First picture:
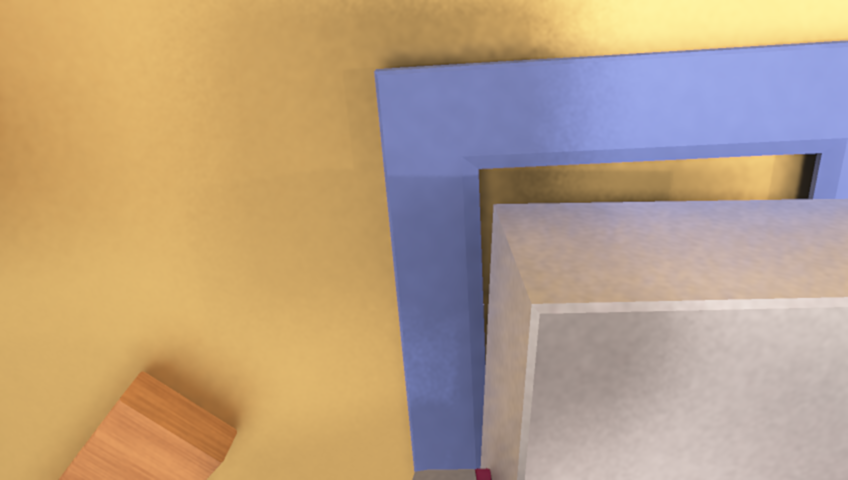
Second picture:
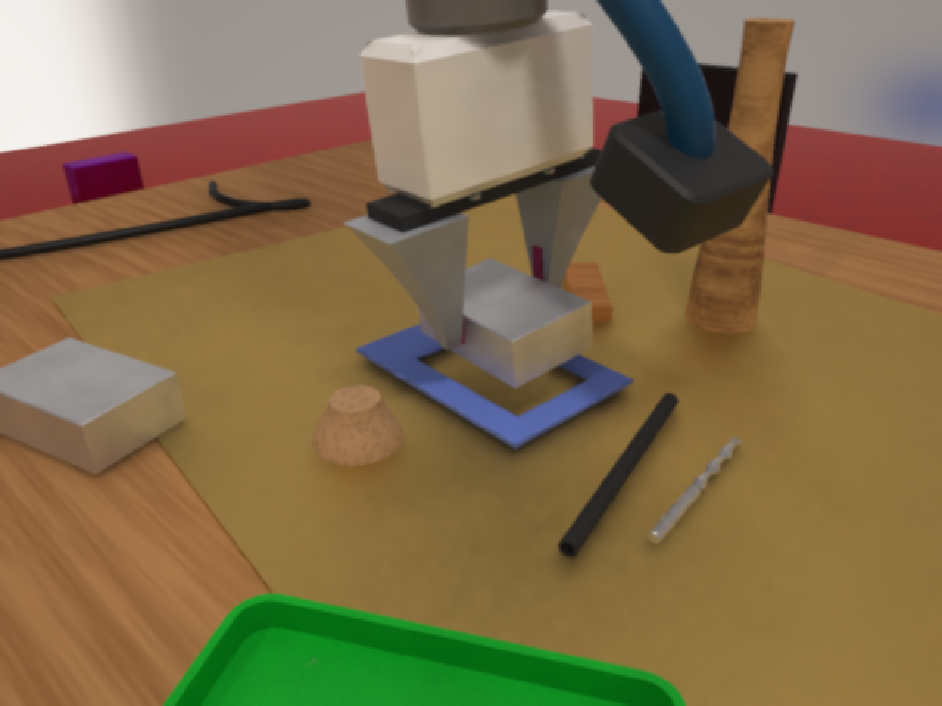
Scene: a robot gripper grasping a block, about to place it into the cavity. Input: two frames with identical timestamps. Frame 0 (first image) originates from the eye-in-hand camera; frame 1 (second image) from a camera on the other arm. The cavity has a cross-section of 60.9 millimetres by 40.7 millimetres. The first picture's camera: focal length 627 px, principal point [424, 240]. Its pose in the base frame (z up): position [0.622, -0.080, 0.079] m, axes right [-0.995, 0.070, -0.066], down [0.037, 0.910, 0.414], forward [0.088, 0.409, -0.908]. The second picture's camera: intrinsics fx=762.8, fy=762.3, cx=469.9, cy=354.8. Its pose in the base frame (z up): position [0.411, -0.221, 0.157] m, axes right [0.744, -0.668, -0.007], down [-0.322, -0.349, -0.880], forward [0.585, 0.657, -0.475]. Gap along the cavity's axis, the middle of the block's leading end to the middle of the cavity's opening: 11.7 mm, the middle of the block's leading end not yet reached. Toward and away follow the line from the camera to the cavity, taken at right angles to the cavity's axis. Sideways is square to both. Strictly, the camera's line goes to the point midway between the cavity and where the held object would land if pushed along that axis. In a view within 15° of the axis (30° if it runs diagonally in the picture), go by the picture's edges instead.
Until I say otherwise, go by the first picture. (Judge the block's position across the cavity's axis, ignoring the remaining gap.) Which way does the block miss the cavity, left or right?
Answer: left

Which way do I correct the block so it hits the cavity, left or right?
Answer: right

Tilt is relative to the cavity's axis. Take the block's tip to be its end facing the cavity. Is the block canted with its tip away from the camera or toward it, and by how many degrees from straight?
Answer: Tip toward the camera, 3°

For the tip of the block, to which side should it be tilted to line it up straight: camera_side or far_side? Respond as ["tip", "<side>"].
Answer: ["tip", "far_side"]

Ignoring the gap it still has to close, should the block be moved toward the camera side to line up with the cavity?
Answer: No

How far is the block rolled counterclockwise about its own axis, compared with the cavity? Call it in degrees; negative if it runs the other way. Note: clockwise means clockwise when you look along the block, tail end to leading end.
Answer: -4

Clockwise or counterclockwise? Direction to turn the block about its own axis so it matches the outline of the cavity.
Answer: counterclockwise

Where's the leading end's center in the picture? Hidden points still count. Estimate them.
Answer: [642, 426]

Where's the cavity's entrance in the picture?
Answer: [631, 372]

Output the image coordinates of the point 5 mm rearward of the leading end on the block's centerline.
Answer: [657, 456]

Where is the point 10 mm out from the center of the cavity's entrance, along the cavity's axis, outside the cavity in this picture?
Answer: [650, 420]

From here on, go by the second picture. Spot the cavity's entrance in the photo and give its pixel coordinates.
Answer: [500, 366]

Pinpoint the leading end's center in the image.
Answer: [503, 340]

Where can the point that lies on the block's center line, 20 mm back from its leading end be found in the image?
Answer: [500, 296]

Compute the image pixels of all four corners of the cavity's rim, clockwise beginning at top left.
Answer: [415, 356], [485, 327], [589, 377], [517, 414]

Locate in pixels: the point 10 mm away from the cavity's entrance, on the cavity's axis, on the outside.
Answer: [500, 344]

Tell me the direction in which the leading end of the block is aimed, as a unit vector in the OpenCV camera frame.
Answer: [0.10, 0.85, 0.52]

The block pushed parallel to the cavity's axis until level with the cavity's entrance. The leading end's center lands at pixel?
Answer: [503, 365]

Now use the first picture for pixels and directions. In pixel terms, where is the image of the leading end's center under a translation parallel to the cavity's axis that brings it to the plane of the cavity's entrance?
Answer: [621, 369]
